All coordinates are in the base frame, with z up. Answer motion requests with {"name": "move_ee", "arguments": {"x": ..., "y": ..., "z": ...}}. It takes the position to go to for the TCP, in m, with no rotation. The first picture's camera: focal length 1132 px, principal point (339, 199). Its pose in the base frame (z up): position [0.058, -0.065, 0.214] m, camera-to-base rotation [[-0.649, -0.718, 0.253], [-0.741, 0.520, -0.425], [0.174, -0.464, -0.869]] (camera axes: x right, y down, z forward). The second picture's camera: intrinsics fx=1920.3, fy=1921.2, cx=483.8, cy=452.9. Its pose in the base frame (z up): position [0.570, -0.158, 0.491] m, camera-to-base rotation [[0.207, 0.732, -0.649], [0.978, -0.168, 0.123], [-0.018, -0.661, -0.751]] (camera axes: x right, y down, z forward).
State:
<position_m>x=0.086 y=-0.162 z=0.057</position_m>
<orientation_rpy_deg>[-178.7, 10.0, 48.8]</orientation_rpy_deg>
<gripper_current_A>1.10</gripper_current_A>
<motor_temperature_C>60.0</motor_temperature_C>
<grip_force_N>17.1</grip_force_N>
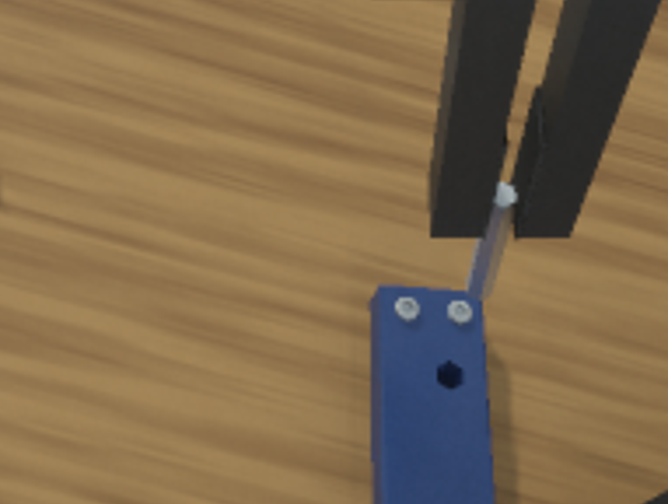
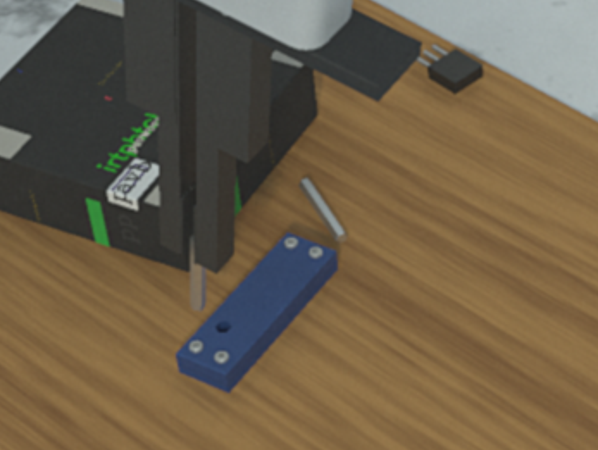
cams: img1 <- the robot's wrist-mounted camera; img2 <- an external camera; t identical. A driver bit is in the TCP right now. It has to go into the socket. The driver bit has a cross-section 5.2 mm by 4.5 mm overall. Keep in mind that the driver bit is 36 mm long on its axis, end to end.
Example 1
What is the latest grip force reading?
17.1 N
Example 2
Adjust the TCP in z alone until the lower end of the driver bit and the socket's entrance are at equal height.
{"name": "move_ee", "arguments": {"x": 0.086, "y": -0.162, "z": 0.038}}
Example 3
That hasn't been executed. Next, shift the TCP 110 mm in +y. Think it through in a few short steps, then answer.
Now at x=0.086 y=-0.162 z=0.057
Move by x=0.000 y=0.110 z=0.000
x: 0.086 + 0.000 = 0.086
y: -0.162 + 0.110 = -0.052
z: 0.057 + 0.000 = 0.057
So: {"name": "move_ee", "arguments": {"x": 0.086, "y": -0.052, "z": 0.057}}
